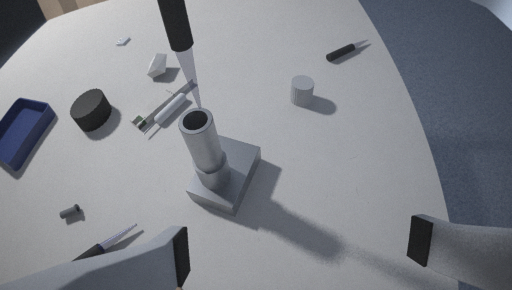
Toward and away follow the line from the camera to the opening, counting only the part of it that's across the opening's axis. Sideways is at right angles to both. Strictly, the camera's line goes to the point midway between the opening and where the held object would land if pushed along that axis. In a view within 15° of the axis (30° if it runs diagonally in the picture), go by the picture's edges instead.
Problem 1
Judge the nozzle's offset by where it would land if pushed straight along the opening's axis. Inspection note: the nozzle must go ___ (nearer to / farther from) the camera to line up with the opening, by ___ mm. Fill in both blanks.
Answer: Nearer to, 1.9 mm
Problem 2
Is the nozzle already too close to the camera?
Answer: No
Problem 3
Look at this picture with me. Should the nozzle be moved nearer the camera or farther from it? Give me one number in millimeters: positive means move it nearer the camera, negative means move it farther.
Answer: +1.9 mm
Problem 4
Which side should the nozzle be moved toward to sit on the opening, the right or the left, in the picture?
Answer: left
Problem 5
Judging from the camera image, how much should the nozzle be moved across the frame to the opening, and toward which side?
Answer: 4.9 mm toward the left
